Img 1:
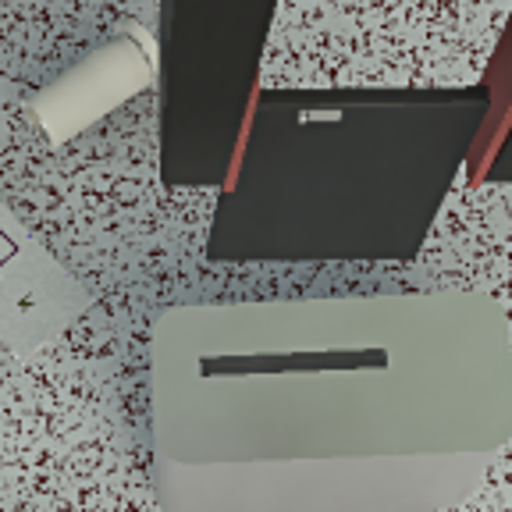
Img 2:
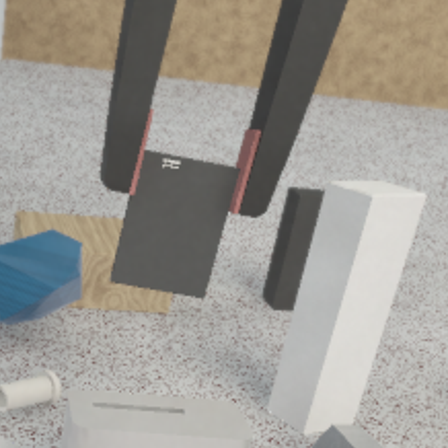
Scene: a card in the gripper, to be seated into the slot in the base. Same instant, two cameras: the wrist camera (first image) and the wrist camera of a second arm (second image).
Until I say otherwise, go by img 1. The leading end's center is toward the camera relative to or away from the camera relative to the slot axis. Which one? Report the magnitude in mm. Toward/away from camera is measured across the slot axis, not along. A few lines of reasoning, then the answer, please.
Img 1: leading end at (309,253), slot at (293,362)
Img 2: leading end at (156,289), slot at (138,408)
Let g be the gap along the axis, d the offset away from img 1's camera, and s the offset to the right in img 1
s ≈ -1.0 mm
In img 1 it looks 12.5 mm out along the axis: 0.34 g + 0.94 d + 0.01 s = 12.5
In img 2 it looks 29.7 mm out along the axis: 0.9 g + 0.44 d - 0.01 s = 29.7
Solving: g = 32.2 mm, d = 1.7 mm
=> 1.7 mm away

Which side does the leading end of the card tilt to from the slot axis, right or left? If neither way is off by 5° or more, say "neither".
neither

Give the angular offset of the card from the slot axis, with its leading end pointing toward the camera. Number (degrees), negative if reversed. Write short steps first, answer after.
If it were straight, the card would be seen about 23° from end-on
It's seen about 30° from end-on
Its tail end leans 30 - 23 = 7° away from the camera, so its leading end points toward the camera
=> 7
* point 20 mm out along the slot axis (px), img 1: (305,307)
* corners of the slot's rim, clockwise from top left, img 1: (199,357), (386,348), (387,367), (200,376)
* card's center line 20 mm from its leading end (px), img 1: (343,160)
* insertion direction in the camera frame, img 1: [0.09, 0.19, 0.98]
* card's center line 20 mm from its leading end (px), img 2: (177,209)
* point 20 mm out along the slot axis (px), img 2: (151,338)
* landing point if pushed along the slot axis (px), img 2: (135,404)
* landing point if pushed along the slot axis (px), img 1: (288,348)
